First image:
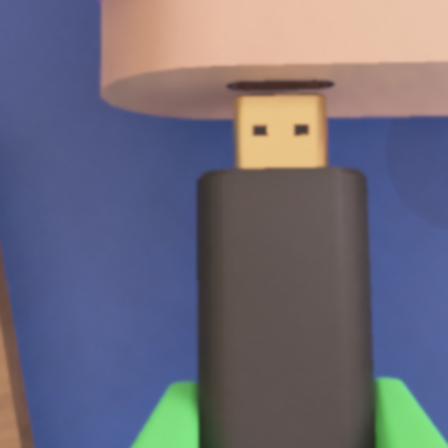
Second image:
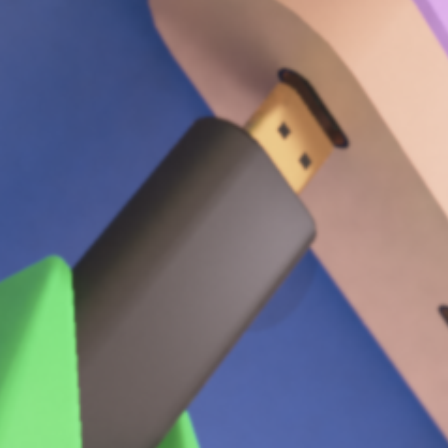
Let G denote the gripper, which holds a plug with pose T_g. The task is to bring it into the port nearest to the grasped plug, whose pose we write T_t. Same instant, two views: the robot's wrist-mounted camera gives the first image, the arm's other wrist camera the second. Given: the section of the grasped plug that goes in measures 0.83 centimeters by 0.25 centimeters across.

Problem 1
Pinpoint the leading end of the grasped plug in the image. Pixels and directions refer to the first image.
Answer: (279, 96)
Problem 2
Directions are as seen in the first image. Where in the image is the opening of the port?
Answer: (280, 85)
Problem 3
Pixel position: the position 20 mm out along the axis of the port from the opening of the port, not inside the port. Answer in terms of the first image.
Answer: (285, 311)
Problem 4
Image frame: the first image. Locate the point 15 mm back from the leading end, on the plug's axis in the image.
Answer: (283, 264)
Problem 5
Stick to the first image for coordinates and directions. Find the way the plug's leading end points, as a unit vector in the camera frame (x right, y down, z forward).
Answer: [-0.01, -0.97, 0.23]
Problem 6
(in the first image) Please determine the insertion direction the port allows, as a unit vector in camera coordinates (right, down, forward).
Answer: [-0.01, -0.97, 0.23]
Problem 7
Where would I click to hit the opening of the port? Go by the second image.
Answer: (313, 108)
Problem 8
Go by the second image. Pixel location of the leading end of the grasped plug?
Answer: (306, 116)
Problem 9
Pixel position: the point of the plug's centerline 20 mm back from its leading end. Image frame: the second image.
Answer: (166, 292)
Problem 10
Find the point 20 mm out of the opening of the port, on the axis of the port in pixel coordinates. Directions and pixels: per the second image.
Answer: (174, 283)
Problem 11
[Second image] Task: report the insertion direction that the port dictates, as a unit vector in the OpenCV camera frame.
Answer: [0.63, -0.67, 0.38]
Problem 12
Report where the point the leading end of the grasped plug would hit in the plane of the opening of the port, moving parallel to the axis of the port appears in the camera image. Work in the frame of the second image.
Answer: (313, 108)
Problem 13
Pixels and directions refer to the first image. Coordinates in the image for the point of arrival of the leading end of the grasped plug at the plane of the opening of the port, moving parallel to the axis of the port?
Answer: (279, 85)
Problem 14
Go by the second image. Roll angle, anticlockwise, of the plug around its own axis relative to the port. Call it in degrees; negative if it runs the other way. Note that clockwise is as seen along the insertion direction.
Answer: 0
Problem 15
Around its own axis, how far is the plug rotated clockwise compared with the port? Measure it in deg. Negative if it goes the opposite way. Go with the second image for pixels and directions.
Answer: 0
